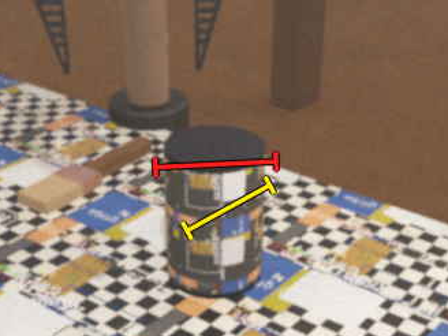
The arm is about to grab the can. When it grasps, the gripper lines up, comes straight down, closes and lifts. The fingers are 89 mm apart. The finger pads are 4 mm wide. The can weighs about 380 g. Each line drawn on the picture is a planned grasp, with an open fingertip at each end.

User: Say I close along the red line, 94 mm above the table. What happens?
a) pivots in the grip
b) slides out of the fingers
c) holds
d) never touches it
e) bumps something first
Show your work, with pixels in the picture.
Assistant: Open fingertips: [155, 167] and [276, 161]
Way in: clear.
The fingers overlap it by 16 mm from their tips.
Width at the pads: 73 mm
Once gripped, the pads press on it head-on.
Weight: about 380 g
Center of mass: [214, 211], 1 mm horizontally from the middle of where it's gripped
The pads can hold that.
Answer: c
